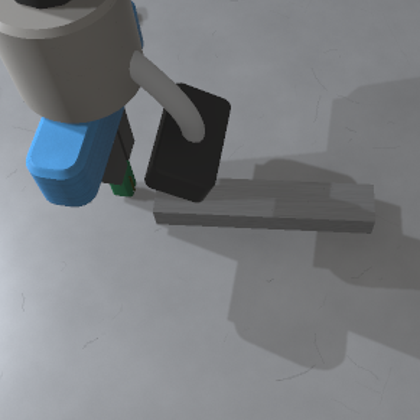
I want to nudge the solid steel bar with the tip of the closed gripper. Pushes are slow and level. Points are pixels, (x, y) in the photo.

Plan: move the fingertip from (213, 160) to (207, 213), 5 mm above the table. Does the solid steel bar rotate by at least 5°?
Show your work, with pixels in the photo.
In the photo, it goes mostly down.
The center of mass is at (264, 204).
The push's line passes left of the center of mass.
Pushing down, left of the center of mass, turns it counterclockwise.
Answer: Yes
